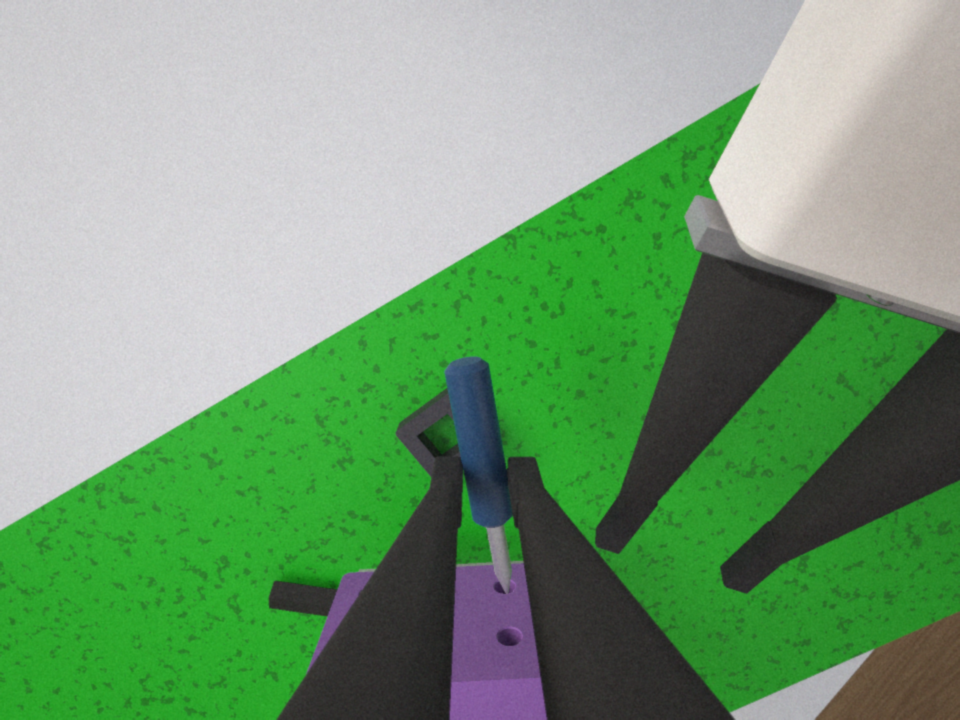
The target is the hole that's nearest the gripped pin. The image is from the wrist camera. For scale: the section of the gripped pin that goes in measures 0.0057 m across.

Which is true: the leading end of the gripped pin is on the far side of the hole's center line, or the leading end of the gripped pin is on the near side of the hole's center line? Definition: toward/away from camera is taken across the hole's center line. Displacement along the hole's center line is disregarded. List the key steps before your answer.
Leading end at [507, 593], hole at [509, 636]
Gap along the axis ≈ 18.9 mm
Pushed straight in, it lands at [509, 641]
Its miss has a component of 5.1 px to the near side
Scale that way ≈ 2.17 px/mm
Offset = 5.1 / 2.17 = 2.4 mm
=> near side

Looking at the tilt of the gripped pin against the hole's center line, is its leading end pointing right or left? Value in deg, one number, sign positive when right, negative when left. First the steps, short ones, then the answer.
Leading end at [507, 593]
50 mm back along its center line: [482, 457]
If it were straight, that would be at [499, 453]
The difference has a component of 17.3 px left
At about 3.24 px/mm, that's 17.3 / 3.24 = 5.3 mm
Its tail end leans asin(5.3 / 50) = 6° that way, so its leading end points right
=> +6

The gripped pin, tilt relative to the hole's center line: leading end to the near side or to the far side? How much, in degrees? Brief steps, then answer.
Leading end at [507, 593]
50 mm back along its center line: [482, 457]
If it were straight, that would be at [499, 453]
The difference has a component of 2.2 px to the near side
At about 1.32 px/mm, that's 2.2 / 1.32 = 1.7 mm
Its tail end leans asin(1.7 / 50) = 2° that way, so its leading end points to the far side
=> 2 deg to the far side
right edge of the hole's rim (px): [521, 635]
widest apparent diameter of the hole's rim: 24 px
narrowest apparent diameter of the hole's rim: 18 px
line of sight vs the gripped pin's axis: 51 deg
